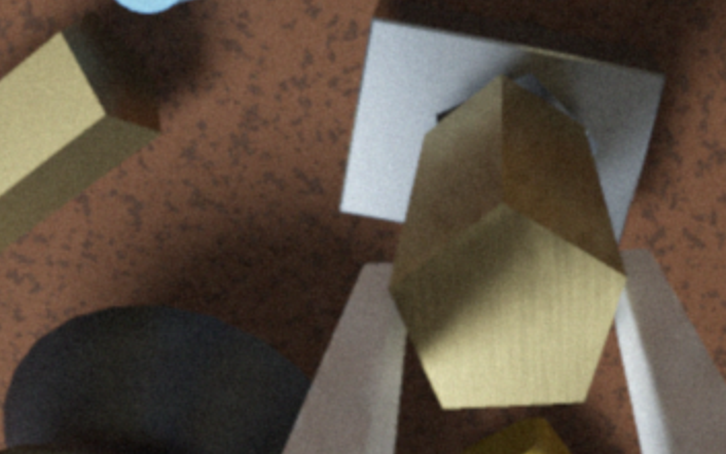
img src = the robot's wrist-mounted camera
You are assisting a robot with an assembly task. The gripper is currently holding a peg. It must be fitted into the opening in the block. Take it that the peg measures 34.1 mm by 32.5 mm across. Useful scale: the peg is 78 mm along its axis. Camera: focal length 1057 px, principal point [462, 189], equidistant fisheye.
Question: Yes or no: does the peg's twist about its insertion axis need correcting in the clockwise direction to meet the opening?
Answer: Yes

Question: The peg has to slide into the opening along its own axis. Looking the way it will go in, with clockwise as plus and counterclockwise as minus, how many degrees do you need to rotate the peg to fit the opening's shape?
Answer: +15°

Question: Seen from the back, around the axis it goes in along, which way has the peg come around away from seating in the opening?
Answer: Counterclockwise

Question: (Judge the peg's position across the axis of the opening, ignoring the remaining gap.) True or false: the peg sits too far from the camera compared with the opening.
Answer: False

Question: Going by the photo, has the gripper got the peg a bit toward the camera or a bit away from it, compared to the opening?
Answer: A bit toward the camera, 2 mm.

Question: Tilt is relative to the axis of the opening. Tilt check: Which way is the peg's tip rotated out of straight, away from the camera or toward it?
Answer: The tip is rotated 3° away from the camera.

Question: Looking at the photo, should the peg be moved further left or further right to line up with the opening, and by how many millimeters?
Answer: Further right, 1 mm
